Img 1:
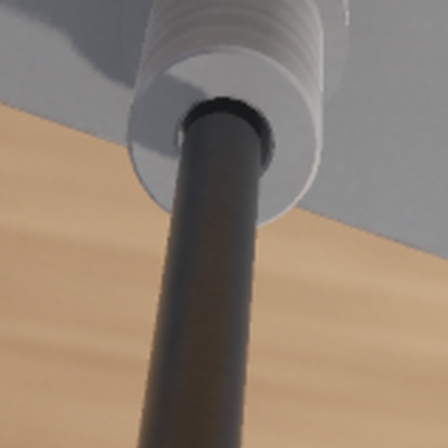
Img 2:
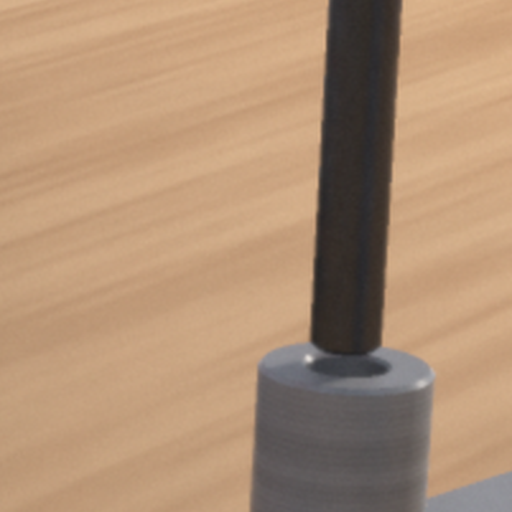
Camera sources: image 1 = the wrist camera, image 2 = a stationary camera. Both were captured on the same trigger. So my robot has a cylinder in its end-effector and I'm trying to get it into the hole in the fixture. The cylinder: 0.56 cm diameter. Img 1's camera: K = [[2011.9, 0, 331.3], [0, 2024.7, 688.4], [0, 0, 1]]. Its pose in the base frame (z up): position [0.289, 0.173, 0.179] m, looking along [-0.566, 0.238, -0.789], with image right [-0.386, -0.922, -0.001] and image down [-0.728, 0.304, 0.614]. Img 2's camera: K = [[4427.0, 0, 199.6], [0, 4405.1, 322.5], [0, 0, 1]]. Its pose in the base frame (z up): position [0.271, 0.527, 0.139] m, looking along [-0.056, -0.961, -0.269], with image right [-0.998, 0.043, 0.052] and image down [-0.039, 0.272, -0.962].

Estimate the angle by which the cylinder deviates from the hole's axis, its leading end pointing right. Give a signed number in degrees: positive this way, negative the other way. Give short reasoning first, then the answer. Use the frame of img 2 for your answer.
Leading end at [345, 347]
20 mm back along its center line: [360, 93]
If it were straight, that would be at [361, 93]
The difference has a component of 1.5 px left
At about 13.29 px/mm, that's 1.5 / 13.29 = 0.1 mm
Its rear end leans asin(0.1 / 20) = 0° that way
=> 0
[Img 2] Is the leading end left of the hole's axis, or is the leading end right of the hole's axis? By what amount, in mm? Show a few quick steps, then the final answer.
Leading end at [345, 347], hole at [346, 364]
Gap along the axis ≈ 1.4 mm
Pushed straight in, it lands at [344, 364]
Its miss has a component of 2.6 px left
Scale that way ≈ 13.06 px/mm
Offset = 2.6 / 13.06 = 0.2 mm
=> left, 0.2 mm
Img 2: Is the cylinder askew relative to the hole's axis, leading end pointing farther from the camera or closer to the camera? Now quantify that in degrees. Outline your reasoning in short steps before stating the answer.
Leading end at [345, 347]
20 mm back along its center line: [360, 93]
If it were straight, that would be at [361, 93]
The difference has a component of 0.2 px farther from the camera
At about 2.87 px/mm, that's 0.2 / 2.87 = 0.1 mm
Its rear end leans asin(0.1 / 20) = 0° that way
=> 0°
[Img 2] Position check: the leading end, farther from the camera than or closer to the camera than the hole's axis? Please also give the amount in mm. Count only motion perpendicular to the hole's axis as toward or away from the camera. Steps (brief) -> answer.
Img 2: leading end at [345, 347], hole at [346, 364]
Img 1: leading end at [221, 149], hole at [224, 143]
Let g be the gap along the axis, d the offset away from img 2's camera, and s the offset to the right in img 2
s ≈ -0.2 mm
In img 2 it looks 1.3 mm out along the axis: 0.96 g + 0.28 d = 1.3
In img 1 it looks -0.1 mm across the axis (right is positive): 0.91 d + 0.43 s = -0.1
Solving: g = 1.4 mm, d = 0.0 mm
=> 0.0 mm
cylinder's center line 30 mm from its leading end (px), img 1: [199, 359]
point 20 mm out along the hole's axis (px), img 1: [209, 274]
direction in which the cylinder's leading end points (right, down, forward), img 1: [0.00, -0.61, 0.79]
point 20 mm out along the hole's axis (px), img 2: [362, 111]
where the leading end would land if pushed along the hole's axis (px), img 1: [222, 141]
